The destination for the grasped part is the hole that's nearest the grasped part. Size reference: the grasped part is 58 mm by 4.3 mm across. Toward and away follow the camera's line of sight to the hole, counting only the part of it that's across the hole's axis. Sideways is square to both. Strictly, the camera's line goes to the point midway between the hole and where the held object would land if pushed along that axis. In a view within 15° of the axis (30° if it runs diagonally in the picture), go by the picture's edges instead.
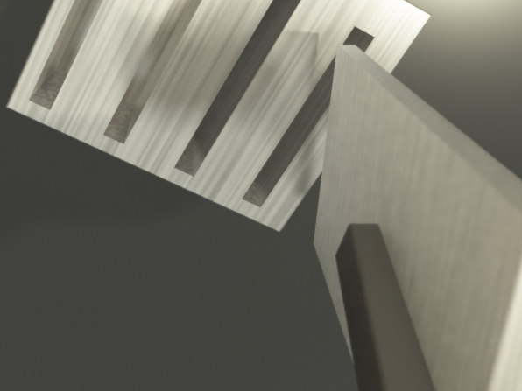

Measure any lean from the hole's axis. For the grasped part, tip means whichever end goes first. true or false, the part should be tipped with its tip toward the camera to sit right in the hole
true
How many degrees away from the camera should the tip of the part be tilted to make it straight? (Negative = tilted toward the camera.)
-2°
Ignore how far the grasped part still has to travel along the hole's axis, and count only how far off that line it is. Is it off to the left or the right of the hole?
right
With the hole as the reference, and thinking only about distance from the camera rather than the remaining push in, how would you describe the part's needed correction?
Closer to the camera
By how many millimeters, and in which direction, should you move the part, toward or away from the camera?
5.4 mm toward the camera
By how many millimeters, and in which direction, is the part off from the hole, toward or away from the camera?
5.4 mm away from the camera
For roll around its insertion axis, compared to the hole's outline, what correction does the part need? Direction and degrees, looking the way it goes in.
Clockwise 26°
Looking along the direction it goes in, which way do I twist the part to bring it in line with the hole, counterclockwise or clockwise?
Twist it 26° clockwise.
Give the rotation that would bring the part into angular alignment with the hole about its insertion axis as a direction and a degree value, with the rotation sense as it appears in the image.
clockwise 26 deg
